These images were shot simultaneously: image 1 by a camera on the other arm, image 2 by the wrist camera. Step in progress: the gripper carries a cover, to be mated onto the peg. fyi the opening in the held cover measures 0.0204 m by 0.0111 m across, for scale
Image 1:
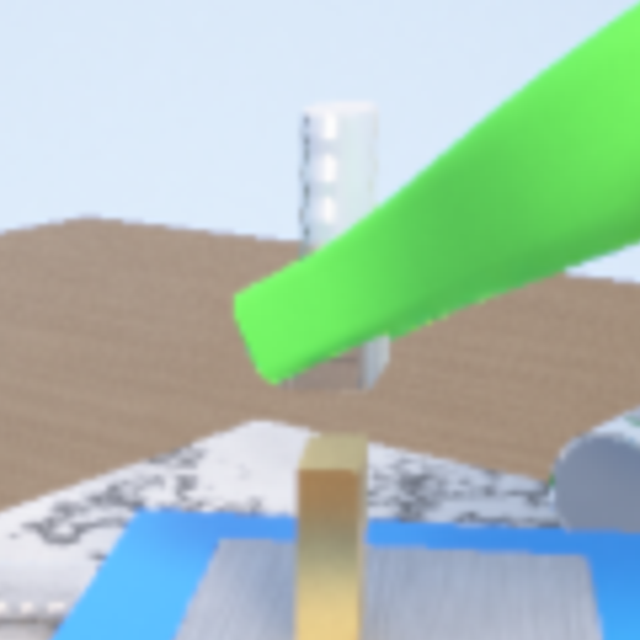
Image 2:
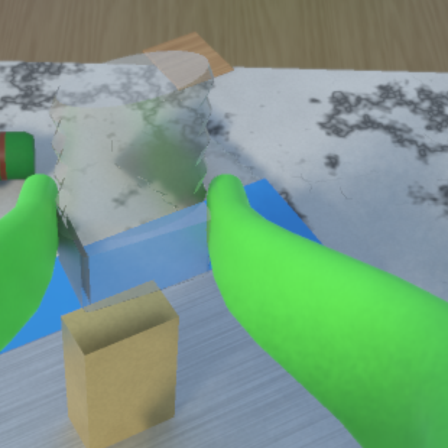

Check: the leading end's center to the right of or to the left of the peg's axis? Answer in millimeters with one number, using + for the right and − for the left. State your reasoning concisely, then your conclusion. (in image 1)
Leading end at (335, 374), peg at (333, 451)
Gap along the axis ≈ 12.6 mm
Pushed straight on, it lands at (334, 446)
Its miss has a component of 0.7 px to the right
Scale that way ≈ 5.97 px/mm
Offset = 0.7 / 5.97 = 0.1 mm
=> 0.1
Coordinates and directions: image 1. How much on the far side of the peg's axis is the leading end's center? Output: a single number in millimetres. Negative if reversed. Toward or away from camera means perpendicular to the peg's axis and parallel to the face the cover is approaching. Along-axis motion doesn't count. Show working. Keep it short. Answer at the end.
Image 1: leading end at (335, 374), peg at (333, 451)
Image 2: leading end at (133, 265), peg at (119, 316)
Let g be the gap along the axis, d the offset away from image 1's camera, and s the offset to the right in image 1
s ≈ 0.1 mm
In image 1 it looks 12.9 mm out along the axis: 0.95 g + 0.3 d = 12.9
In image 2 it looks 2.5 mm across the axis (right is positive): 0.85 d + 0.52 s = 2.5
Solving: g = 12.7 mm, d = 2.9 mm
=> 2.9
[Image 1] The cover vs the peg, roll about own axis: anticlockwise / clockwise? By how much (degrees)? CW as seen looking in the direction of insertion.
5° clockwise
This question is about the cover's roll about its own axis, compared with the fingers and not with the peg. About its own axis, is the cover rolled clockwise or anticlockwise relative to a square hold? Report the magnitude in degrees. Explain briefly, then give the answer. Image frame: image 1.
Across its leading end, its midline runs from (293, 371) to (379, 376)
Square in the fingers, that would run from (299, 368) to (373, 380)
So it's rolled about 22° anticlockwise
=> 22° anticlockwise
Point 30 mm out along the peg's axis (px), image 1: (336, 272)
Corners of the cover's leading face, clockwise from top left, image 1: (307, 355), (390, 359), (367, 395), (277, 389)
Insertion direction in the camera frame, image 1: [0.02, 0.94, 0.35]
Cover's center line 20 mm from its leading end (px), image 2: (133, 186)
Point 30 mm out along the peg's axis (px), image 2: (118, 203)
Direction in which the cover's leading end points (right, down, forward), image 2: [0.00, 0.70, 0.72]
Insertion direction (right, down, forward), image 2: [0.00, 0.70, 0.72]
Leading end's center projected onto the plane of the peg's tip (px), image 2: (133, 310)
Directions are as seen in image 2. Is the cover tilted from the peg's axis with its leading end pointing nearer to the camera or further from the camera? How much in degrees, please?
0°
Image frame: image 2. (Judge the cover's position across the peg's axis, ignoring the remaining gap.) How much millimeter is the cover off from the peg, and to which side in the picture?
2.5 mm to the right
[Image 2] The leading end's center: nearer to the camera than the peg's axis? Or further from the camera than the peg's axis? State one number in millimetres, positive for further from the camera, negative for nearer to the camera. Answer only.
1.4
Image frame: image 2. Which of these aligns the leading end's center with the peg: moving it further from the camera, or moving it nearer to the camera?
Nearer
